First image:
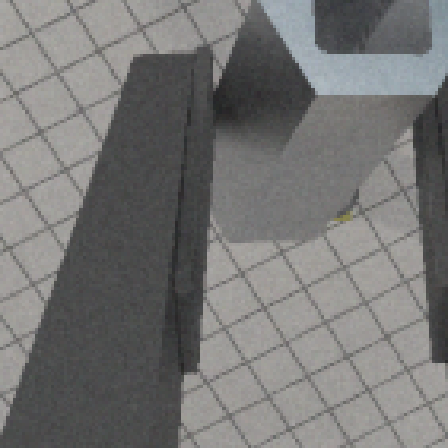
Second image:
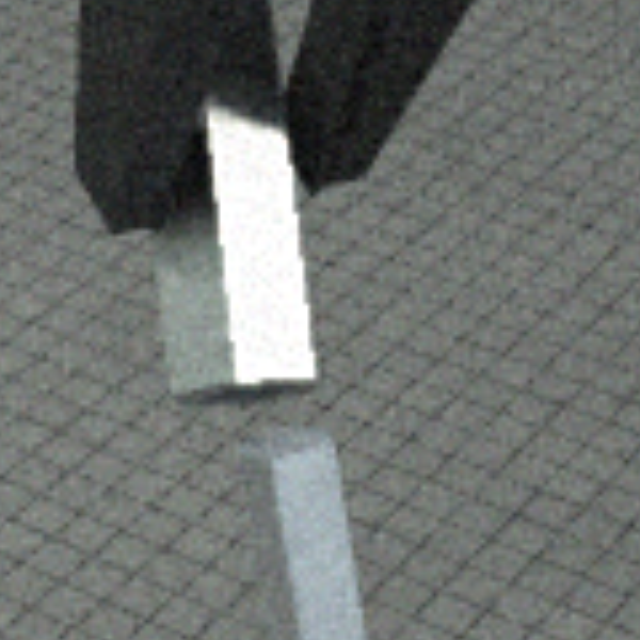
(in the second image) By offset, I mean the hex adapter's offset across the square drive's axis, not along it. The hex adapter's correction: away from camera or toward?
Away from the camera.

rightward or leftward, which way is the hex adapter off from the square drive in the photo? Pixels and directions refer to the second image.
leftward

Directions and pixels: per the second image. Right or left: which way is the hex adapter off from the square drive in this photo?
It's off to the left.

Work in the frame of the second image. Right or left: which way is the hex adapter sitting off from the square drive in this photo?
left

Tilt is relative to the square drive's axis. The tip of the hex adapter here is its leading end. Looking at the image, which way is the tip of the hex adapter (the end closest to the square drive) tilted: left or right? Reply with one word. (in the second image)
left

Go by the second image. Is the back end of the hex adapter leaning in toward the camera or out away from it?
away
